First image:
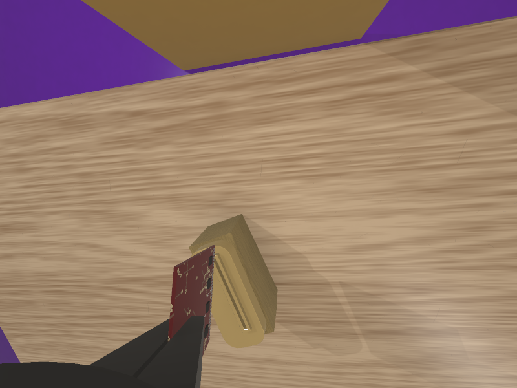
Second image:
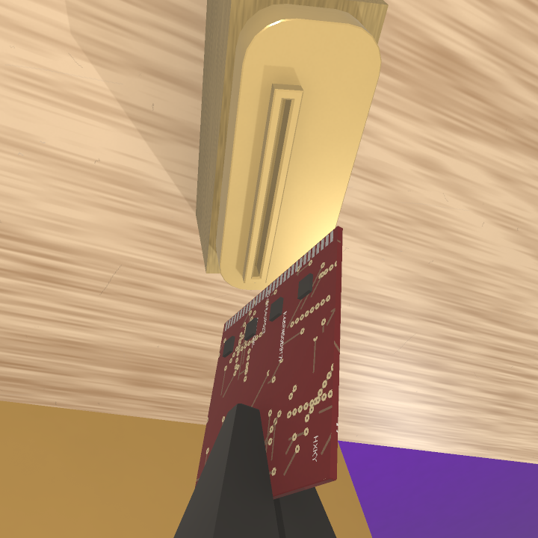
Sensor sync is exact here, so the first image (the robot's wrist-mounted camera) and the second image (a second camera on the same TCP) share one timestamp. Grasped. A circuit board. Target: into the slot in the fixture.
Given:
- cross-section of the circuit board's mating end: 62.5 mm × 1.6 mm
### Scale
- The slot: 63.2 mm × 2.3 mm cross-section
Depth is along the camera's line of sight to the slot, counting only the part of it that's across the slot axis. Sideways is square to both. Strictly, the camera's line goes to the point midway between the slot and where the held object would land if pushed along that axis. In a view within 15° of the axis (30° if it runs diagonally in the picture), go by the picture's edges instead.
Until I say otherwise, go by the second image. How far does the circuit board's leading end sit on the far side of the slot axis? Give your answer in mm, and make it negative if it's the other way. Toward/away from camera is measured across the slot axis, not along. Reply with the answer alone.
16.2

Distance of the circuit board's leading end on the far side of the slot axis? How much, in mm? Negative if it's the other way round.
16.2

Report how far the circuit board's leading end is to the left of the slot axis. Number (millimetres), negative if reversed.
5.4

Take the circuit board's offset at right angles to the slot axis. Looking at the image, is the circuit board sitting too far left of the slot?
Yes

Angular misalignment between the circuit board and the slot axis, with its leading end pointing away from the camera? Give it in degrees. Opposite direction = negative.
-6

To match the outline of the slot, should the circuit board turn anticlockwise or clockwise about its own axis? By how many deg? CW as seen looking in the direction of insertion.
23 degrees anticlockwise

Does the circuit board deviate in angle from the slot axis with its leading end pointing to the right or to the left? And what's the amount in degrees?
18 degrees right

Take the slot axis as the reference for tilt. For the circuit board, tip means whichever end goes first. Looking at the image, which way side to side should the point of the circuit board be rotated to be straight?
Left

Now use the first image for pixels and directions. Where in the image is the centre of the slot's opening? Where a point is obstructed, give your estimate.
(230, 295)

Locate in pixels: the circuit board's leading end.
(211, 291)

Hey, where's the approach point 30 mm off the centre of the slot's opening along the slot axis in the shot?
(215, 326)

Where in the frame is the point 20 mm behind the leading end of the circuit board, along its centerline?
(202, 303)

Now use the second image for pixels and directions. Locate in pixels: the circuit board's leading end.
(275, 282)

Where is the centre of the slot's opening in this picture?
(269, 200)

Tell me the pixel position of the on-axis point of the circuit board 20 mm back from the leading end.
(268, 340)

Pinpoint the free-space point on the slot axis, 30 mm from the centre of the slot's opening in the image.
(291, 267)

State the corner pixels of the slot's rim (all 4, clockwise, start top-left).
(283, 101), (291, 102), (259, 277), (253, 277)

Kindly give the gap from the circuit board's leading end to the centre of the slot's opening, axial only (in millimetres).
17.5

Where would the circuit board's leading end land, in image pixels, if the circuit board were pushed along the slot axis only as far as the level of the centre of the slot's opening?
(265, 244)

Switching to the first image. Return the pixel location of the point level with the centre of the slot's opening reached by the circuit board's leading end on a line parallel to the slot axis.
(220, 276)
